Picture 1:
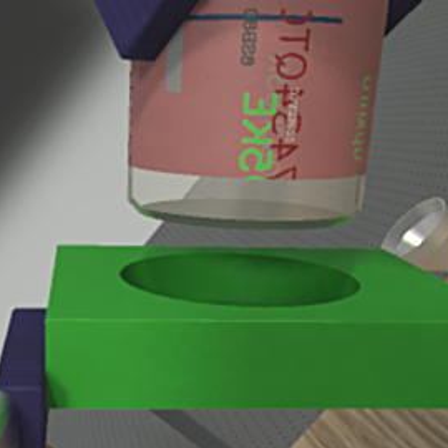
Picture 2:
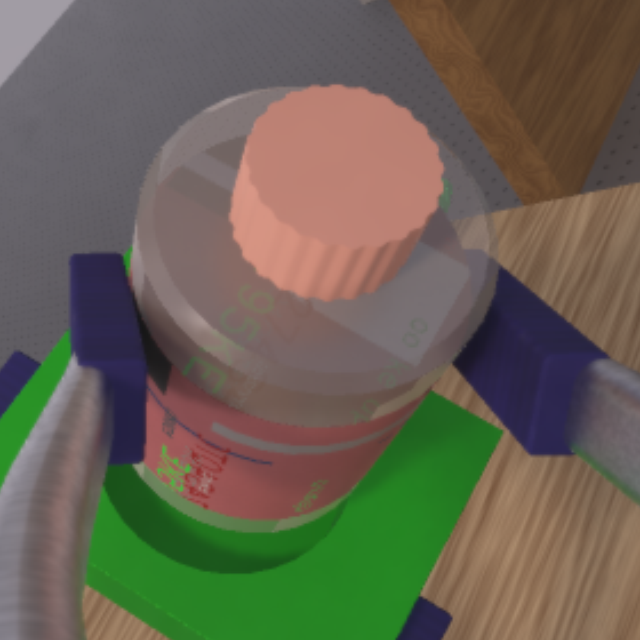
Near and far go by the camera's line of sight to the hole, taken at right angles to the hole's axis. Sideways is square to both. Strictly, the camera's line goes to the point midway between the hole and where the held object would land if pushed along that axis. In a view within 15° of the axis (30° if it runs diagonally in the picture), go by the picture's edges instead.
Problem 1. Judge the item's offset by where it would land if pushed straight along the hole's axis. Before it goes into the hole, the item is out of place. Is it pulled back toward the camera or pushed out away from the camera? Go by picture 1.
Pushed out
